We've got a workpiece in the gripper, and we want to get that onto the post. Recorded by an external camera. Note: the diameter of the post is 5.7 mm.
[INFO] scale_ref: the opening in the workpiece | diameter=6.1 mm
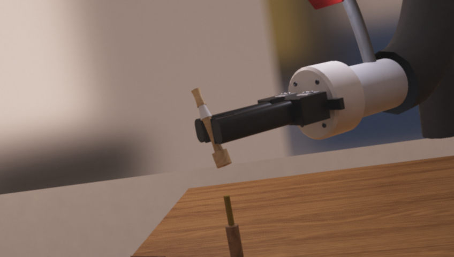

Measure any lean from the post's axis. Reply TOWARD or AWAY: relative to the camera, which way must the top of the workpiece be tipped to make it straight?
TOWARD

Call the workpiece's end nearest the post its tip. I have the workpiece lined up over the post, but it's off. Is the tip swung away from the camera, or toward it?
Toward the camera.

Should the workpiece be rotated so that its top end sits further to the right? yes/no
yes

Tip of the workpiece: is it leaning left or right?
Right.

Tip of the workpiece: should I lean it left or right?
Left.

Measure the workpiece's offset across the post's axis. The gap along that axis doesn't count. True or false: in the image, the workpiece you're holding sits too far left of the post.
False

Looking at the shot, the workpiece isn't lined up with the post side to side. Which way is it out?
Right

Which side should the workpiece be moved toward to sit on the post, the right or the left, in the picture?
left
